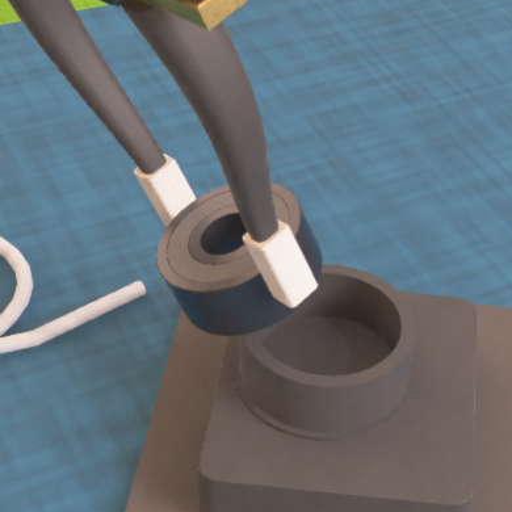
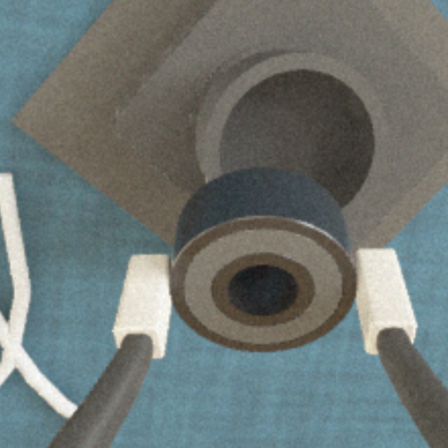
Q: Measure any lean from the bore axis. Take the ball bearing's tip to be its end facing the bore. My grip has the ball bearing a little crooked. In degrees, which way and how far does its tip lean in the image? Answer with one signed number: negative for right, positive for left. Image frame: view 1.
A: -22°
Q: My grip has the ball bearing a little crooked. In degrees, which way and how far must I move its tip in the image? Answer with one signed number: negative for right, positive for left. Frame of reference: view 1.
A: 22°
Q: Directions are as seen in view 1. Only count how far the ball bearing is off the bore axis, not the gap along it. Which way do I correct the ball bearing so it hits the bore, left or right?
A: right
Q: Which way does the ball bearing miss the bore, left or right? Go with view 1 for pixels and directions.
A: left
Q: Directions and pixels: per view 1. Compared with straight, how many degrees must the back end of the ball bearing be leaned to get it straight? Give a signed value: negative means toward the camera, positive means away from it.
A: +4°
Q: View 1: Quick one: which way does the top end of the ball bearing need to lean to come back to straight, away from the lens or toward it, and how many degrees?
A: Away from the lens, 4°
